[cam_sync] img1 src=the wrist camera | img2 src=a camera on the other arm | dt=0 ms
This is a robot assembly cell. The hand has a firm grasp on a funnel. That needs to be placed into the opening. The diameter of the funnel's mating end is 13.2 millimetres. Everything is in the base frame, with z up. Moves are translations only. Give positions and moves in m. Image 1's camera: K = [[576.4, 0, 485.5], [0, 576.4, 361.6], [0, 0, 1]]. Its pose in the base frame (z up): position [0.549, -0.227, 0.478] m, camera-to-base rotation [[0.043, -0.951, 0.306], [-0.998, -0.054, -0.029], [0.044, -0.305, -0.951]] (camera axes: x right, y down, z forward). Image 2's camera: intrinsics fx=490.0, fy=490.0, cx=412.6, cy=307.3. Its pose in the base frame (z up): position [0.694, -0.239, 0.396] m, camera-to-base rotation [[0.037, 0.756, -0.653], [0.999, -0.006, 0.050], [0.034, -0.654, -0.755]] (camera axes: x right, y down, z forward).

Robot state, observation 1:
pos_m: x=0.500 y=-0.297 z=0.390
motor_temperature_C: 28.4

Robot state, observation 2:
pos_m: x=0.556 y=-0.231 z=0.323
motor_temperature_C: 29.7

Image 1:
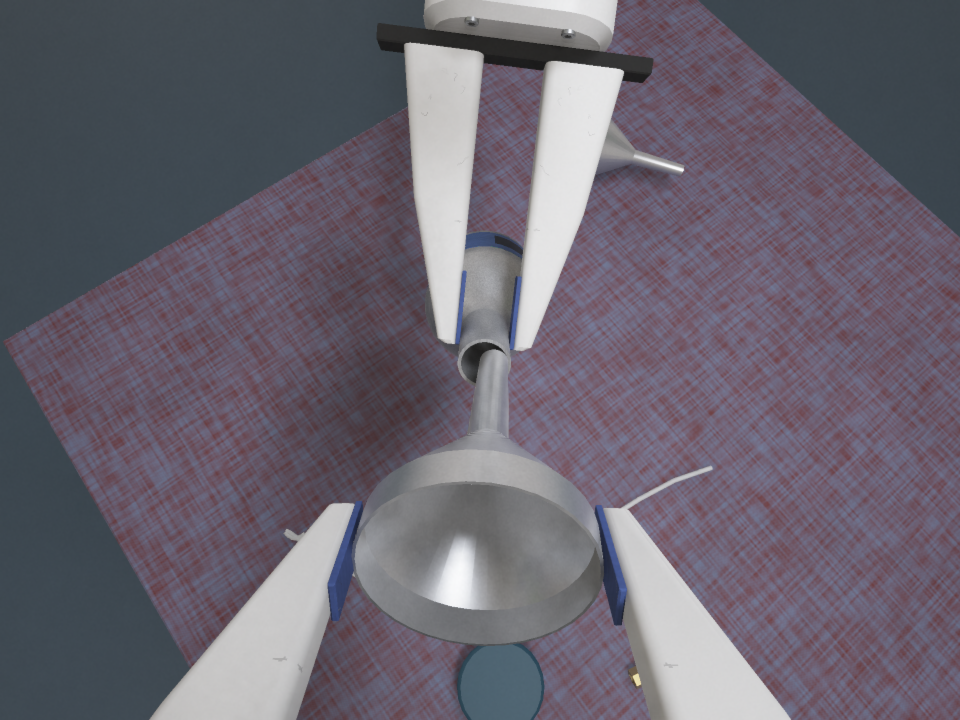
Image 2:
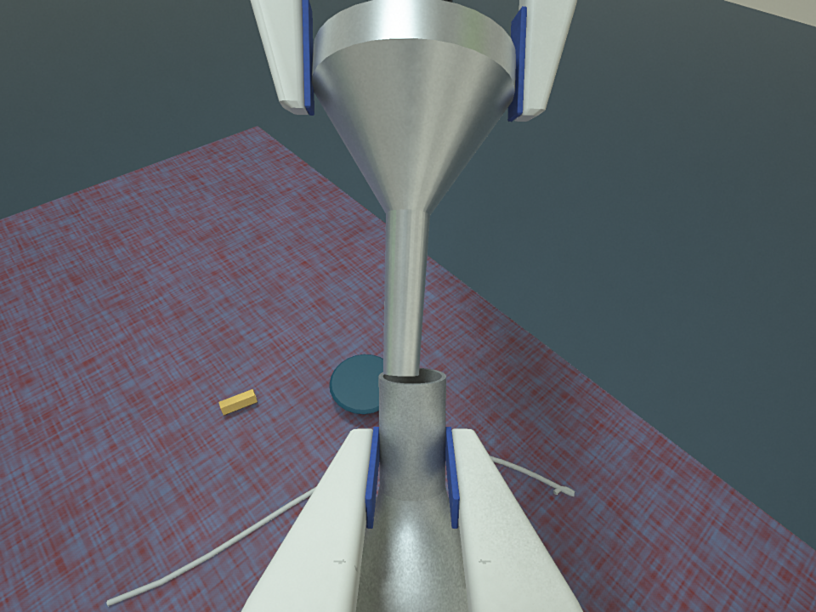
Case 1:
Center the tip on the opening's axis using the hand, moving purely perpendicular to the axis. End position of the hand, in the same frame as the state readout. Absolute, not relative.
x=0.555 y=-0.228 z=0.322
